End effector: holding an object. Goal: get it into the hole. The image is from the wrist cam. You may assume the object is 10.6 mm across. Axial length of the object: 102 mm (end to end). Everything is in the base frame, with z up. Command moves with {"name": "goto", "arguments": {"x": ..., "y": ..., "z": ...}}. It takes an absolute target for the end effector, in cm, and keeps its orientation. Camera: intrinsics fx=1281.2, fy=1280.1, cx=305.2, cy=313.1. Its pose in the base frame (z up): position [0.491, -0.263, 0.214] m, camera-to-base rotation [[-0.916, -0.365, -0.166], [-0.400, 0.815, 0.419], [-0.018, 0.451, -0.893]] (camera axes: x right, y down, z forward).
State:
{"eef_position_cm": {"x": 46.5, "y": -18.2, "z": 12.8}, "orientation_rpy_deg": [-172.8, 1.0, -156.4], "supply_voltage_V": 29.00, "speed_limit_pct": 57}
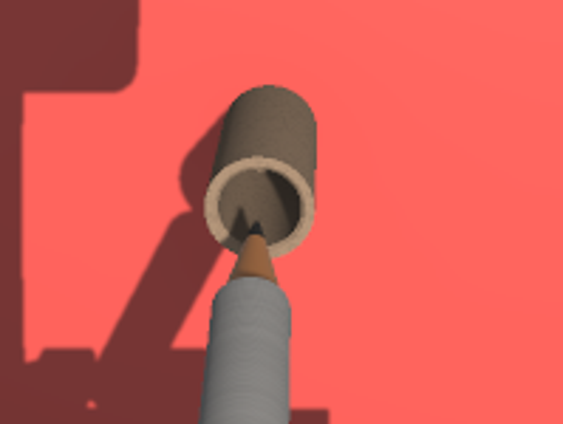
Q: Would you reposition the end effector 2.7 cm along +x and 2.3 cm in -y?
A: {"name": "goto", "arguments": {"x": 49.2, "y": -20.5, "z": 12.8}}
